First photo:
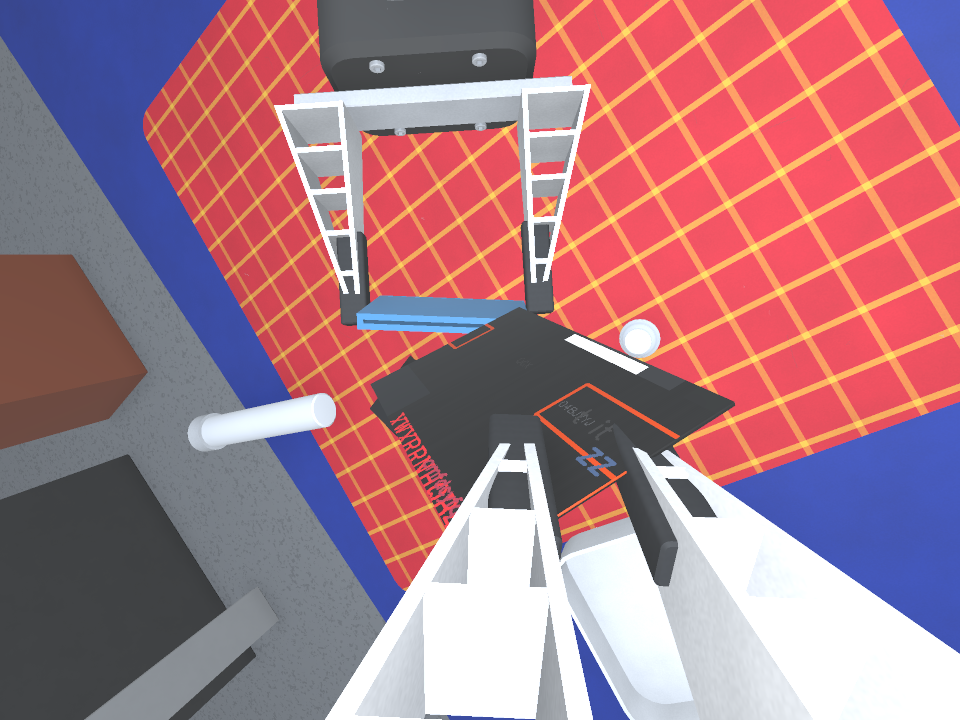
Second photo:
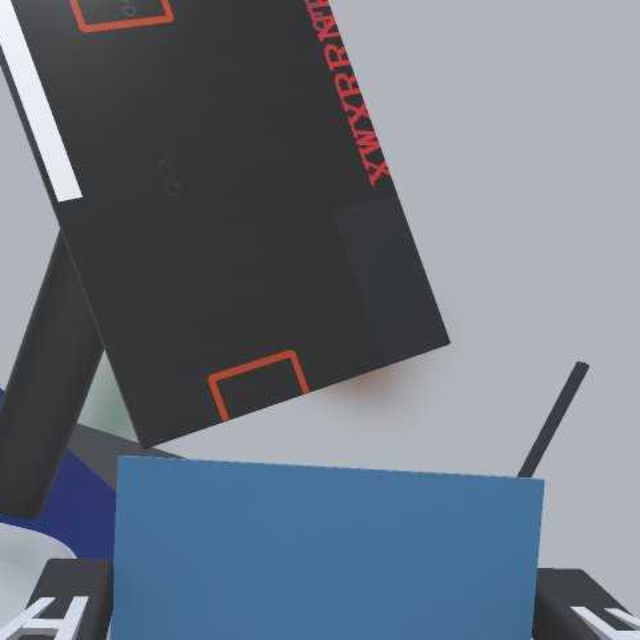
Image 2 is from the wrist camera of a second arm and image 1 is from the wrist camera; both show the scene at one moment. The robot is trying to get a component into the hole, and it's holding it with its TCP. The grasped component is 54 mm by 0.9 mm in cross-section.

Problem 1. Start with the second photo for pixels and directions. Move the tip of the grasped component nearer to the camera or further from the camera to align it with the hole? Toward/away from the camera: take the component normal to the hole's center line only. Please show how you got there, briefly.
The second photo: tip at x=308, y=392, hole at x=323, y=466
The first photo: tip at x=447, y=345, hole at x=443, y=324
Let g be the gap along the axis, d the offset away from the second photo's camera, and s the offset to the right in the second photo
s ≈ -2.8 mm
In the second photo it looks 10.9 mm out along the axis: 1.0 g + 0.03 d = 10.9
In the first photo it looks 5.5 mm out along the axis: 0.24 g + 0.93 d + 0.28 s = 5.5
Solving: g = 10.8 mm, d = 4.0 mm
Answer: Nearer
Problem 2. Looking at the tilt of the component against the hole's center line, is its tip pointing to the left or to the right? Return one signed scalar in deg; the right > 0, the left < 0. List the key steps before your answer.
Tip at x=308, y=392
50 mm back along its center line: x=193, y=74
If it were straight, that would be at x=330, y=44
The difference has a component of 134.7 px to the left
At about 6.85 px/mm, that's 134.7 / 6.85 = 19.7 mm
Its rear end leans asin(19.7 / 50) = 23° that way, so its tip points to the right
Answer: 23
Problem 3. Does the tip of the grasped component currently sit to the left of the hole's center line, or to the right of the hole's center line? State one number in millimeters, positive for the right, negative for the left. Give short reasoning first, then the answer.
Tip at x=308, y=392, hole at x=323, y=466
Gap along the axis ≈ 10.8 mm
Pushed straight in, it lands at x=304, y=464
Its miss has a component of 19.0 px to the left
Scale that way ≈ 6.92 px/mm
Offset = 19.0 / 6.92 = 2.7 mm
Answer: -2.7
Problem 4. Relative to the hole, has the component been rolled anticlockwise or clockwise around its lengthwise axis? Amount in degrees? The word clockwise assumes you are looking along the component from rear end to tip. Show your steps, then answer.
Across its tip, its midline runs from x=151, y=447 to x=442, y=346
Matched to the hole, that would run from x=149, y=452 to x=477, y=330
So it's rolled about 24° anticlockwise
Answer: Anticlockwise, 24°
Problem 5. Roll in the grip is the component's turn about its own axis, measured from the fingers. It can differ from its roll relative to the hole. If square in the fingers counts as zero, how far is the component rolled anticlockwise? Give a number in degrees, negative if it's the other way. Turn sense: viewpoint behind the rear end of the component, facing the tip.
24
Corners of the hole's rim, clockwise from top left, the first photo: x=366, y=319, x=521, y=325, x=520, y=329, x=366, y=323
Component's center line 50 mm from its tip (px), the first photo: x=516, y=402
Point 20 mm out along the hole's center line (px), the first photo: x=437, y=339
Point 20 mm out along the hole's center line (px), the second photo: x=332, y=325
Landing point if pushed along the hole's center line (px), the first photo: x=450, y=336
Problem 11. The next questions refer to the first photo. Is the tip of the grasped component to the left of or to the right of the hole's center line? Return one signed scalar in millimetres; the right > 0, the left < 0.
2.3
